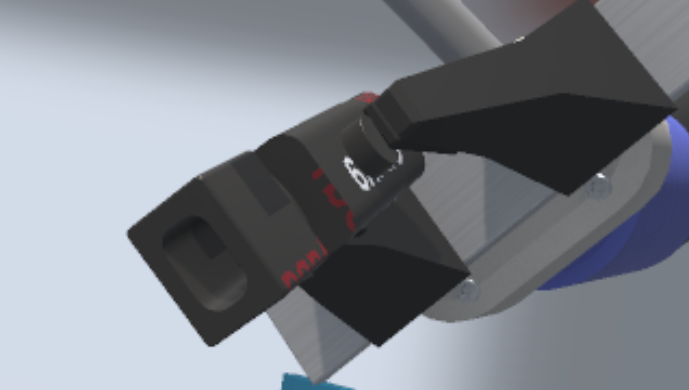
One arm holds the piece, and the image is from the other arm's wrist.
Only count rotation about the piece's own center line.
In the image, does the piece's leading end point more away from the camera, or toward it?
Toward
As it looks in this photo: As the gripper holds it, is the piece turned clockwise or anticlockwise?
Clockwise
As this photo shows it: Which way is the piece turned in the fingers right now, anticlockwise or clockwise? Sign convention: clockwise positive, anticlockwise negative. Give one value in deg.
5
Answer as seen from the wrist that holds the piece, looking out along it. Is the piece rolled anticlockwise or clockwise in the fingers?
Anticlockwise
